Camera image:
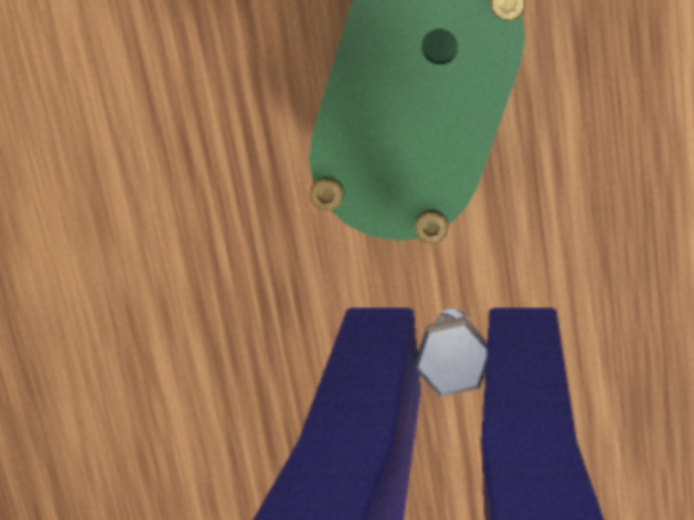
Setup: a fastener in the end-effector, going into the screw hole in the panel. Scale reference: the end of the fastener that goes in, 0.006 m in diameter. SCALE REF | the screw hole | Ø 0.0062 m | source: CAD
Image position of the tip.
(452,326)

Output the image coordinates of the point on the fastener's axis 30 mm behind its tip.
(453,358)

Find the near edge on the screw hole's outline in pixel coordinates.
(442,28)

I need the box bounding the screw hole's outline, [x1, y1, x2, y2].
[421, 28, 458, 64]

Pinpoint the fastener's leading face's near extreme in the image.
(454,308)

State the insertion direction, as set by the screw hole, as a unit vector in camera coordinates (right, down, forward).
[-0.05, -0.28, 0.96]

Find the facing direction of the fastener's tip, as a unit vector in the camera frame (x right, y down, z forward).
[-0.09, 0.01, 1.00]

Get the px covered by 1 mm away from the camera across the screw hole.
5.8

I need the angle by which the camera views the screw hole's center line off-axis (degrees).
10°

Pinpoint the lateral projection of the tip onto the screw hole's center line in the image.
(433,69)

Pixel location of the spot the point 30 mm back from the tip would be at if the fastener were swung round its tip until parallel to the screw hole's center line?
(444,421)

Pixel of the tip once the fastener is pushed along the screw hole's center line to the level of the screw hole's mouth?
(456,277)

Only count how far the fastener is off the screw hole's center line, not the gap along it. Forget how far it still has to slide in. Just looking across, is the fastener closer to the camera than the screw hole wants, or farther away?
farther away

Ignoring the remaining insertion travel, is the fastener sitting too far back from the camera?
Yes.

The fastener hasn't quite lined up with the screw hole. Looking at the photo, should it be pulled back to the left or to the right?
It should be pulled back to the left.

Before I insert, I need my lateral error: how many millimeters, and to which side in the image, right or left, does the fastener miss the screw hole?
8.5 mm, right

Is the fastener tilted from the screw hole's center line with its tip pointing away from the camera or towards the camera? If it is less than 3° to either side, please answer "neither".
away

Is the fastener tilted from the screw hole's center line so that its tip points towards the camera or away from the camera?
away
